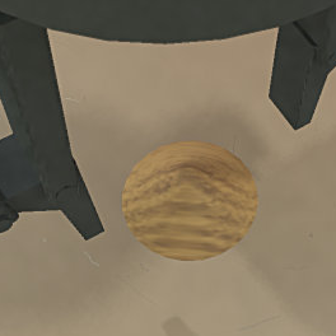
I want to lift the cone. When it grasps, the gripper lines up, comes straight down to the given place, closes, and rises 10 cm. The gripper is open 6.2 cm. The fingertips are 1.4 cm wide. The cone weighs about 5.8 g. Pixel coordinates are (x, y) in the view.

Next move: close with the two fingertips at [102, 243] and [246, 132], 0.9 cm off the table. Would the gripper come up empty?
Yes
